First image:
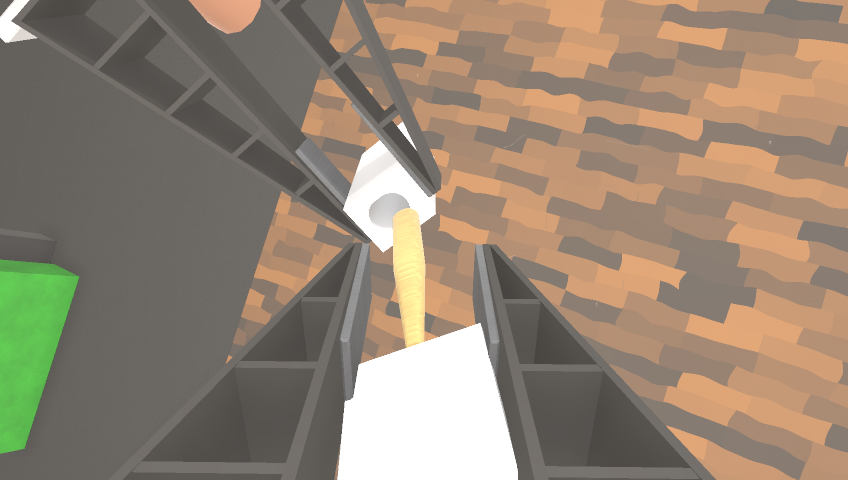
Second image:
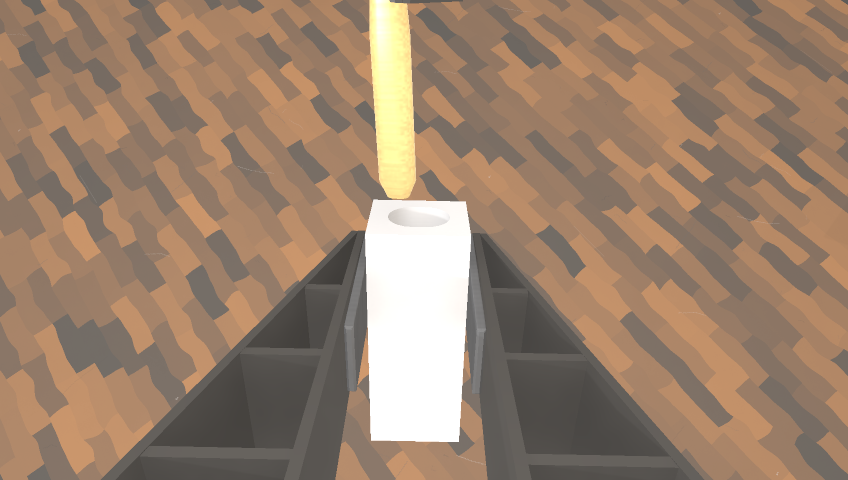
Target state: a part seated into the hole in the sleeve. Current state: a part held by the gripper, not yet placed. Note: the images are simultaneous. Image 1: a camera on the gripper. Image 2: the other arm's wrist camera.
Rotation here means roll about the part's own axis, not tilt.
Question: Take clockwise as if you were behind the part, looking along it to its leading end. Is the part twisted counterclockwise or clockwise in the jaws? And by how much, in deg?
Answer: 21° counterclockwise
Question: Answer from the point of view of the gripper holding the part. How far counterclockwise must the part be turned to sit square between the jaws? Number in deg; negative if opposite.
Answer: -21
